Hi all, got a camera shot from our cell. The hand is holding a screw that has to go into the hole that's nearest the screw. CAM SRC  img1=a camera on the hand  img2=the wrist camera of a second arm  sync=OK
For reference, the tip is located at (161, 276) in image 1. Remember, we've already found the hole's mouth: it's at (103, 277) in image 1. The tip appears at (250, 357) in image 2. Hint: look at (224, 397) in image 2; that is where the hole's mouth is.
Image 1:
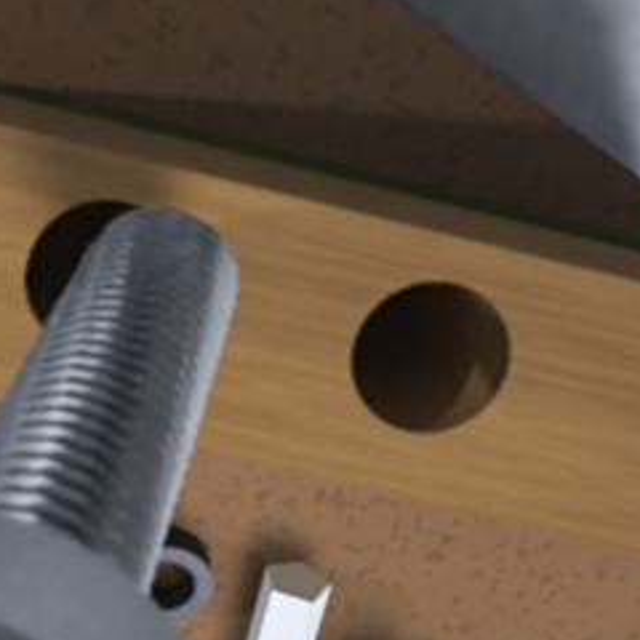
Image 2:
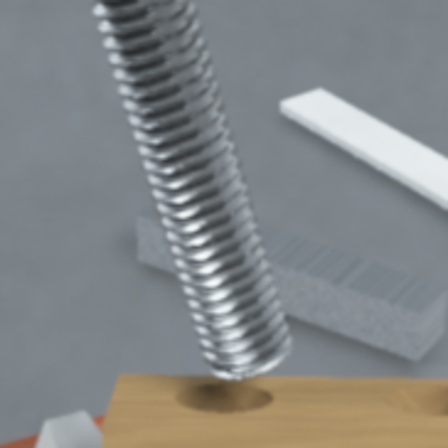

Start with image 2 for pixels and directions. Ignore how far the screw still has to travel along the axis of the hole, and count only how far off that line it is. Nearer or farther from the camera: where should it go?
nearer
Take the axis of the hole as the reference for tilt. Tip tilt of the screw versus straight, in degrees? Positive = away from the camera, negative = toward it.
+14°
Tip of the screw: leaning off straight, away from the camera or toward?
Away
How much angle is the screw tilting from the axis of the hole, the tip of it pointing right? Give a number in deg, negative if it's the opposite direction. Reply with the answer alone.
+15
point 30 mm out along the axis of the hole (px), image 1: (141, 327)
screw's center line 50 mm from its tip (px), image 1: (88, 445)
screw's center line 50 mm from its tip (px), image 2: (187, 150)
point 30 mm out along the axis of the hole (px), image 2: (225, 263)
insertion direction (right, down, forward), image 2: [-0.02, 0.96, 0.28]
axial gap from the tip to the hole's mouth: 8.4 mm
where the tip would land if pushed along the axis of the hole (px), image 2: (249, 393)
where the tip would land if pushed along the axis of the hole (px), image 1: (149, 264)
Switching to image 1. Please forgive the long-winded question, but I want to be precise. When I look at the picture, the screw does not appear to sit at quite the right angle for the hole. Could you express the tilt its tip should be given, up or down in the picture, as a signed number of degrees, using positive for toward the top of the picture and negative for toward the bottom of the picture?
-10°
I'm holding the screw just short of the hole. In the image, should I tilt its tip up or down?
Down
